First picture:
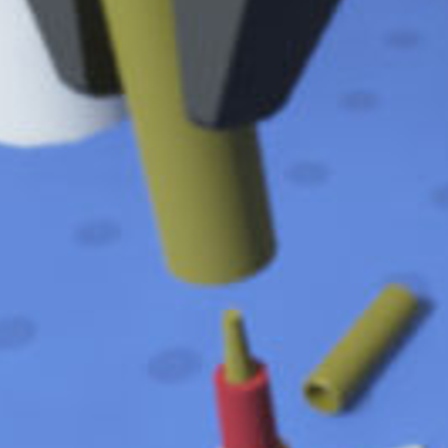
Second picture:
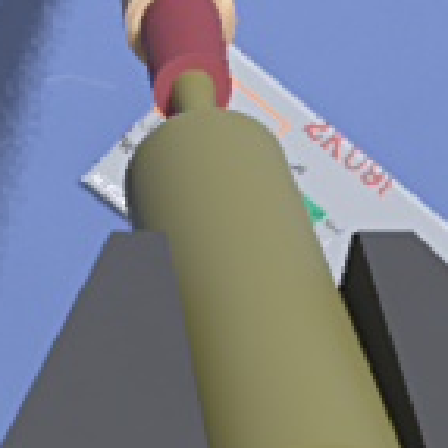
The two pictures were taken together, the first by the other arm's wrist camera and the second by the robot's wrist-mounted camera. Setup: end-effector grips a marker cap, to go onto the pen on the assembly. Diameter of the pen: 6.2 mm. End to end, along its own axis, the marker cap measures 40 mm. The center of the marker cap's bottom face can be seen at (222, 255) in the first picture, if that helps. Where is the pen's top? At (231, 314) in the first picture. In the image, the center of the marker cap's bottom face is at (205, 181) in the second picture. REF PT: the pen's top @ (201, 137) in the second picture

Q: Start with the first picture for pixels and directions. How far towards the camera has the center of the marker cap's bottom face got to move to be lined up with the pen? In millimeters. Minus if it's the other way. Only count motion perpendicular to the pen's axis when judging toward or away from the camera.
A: -0.5

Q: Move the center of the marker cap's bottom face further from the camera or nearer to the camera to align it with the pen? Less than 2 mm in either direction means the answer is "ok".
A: ok

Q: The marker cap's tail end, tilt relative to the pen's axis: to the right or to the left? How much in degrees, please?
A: 2 degrees left

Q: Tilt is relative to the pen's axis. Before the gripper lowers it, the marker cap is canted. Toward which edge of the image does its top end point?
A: Left

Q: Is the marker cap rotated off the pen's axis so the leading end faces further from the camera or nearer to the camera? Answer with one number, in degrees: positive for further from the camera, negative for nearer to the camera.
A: -2

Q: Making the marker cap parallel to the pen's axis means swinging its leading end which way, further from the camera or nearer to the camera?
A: further
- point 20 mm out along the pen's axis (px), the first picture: (205, 142)
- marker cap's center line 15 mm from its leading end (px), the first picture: (194, 117)
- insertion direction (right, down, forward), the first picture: [-0.03, 0.78, 0.63]
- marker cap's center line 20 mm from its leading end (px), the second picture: (252, 334)
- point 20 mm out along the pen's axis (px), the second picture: (226, 276)
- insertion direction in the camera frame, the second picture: [0.05, -0.50, 0.86]
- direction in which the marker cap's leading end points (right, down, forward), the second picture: [0.00, -0.50, 0.87]
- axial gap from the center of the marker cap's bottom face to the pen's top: 7.7 mm
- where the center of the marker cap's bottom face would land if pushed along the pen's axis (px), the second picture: (196, 132)
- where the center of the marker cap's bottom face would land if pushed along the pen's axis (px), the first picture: (231, 317)
